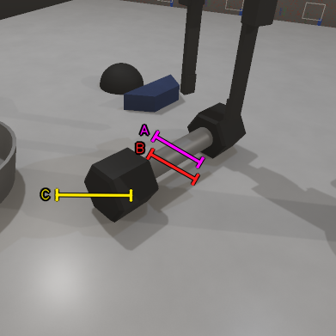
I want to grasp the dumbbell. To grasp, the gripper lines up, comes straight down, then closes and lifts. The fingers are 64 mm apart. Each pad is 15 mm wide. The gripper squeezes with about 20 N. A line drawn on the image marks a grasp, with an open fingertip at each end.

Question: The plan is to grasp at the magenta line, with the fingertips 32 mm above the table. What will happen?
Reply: It slips out of the fingers as they lift.
